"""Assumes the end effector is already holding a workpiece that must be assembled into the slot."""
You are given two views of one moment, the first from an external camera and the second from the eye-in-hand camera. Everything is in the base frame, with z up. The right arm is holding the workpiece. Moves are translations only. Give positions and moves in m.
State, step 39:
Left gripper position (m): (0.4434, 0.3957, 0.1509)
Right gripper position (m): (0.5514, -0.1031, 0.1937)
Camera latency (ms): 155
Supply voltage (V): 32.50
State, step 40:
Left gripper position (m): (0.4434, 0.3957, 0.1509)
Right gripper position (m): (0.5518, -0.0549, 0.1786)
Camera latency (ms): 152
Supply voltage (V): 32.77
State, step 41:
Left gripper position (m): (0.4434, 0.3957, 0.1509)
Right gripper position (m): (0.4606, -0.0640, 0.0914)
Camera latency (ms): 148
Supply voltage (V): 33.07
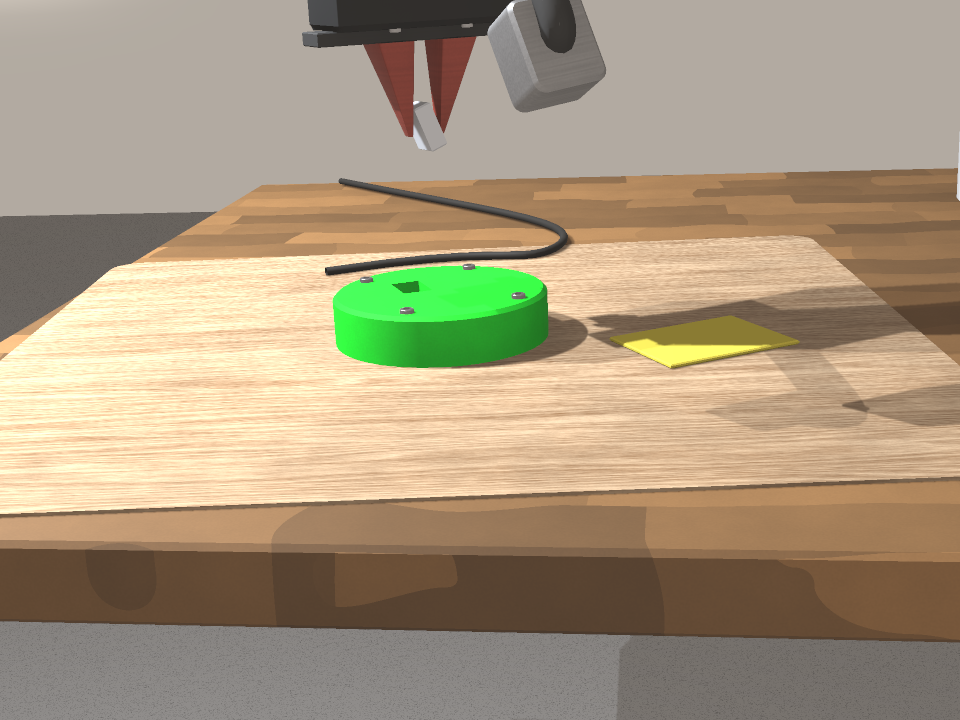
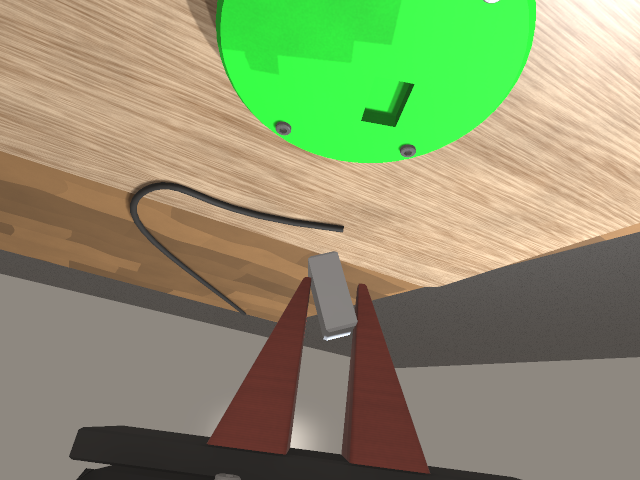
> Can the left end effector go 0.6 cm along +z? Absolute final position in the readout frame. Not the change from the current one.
(0.4434, 0.3957, 0.1569)

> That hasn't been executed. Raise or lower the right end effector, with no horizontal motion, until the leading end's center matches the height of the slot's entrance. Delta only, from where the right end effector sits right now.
(0.0000, 0.0000, -0.0630)
